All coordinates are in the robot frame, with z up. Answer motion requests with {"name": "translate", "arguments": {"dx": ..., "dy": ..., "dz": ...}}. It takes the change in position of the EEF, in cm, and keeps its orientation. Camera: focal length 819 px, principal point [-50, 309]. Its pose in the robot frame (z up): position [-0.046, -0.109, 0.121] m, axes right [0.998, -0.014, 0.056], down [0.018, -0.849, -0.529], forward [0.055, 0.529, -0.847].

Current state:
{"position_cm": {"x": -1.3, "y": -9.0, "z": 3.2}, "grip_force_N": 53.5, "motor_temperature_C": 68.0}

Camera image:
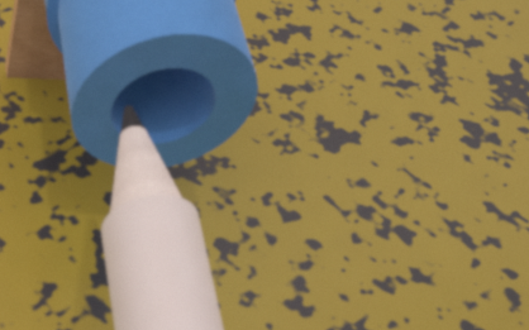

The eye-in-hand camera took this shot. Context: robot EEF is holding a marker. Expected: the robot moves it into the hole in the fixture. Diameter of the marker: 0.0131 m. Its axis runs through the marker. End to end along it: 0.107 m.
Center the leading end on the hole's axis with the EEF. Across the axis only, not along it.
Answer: {"name": "translate", "arguments": {"dx": 0.7, "dy": 0.0, "dz": -0.3}}
